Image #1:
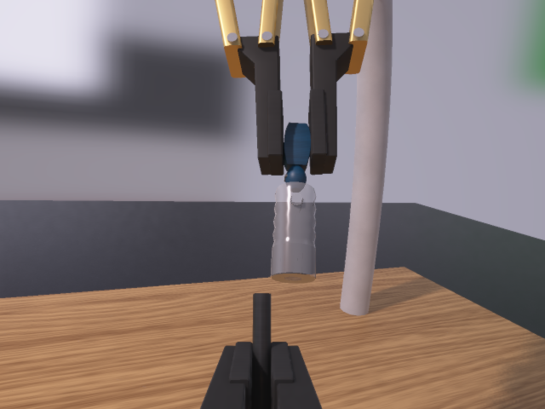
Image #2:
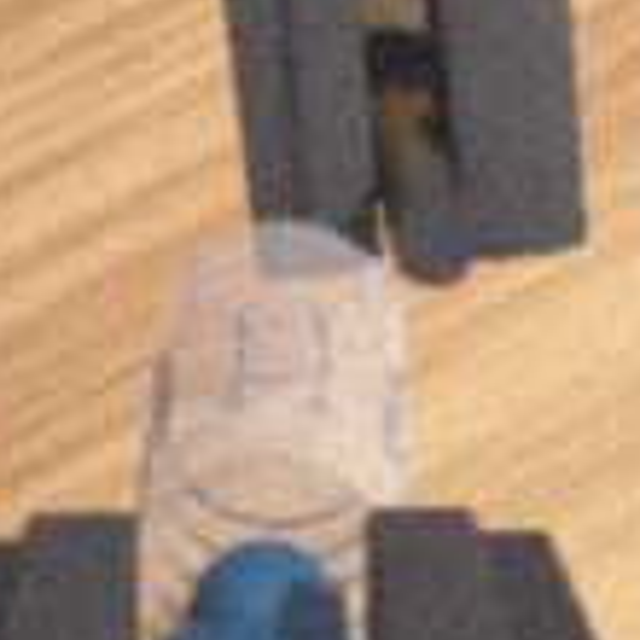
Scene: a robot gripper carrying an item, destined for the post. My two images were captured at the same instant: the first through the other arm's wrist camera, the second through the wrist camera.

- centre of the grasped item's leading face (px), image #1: (293,278)
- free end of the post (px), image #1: (262,293)
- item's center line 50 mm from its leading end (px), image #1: (296,159)
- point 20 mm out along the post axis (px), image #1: (262,238)
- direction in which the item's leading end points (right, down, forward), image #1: [-0.05, 0.92, -0.40]
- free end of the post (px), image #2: (433,245)
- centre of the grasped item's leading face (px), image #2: (282,334)
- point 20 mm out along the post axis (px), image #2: (456,321)
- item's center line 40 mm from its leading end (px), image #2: (264,617)
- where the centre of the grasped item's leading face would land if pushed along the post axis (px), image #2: (281,313)
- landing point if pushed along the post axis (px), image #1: (293,294)
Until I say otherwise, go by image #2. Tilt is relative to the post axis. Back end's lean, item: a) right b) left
b
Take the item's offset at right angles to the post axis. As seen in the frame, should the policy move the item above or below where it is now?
Above
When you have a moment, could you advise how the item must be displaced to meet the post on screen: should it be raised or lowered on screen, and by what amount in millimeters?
Raised, 4.8 mm
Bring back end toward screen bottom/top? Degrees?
Toward screen top, 7°
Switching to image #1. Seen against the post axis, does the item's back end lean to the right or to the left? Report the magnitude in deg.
right, 3 deg
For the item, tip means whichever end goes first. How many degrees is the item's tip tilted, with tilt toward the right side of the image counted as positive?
-3°
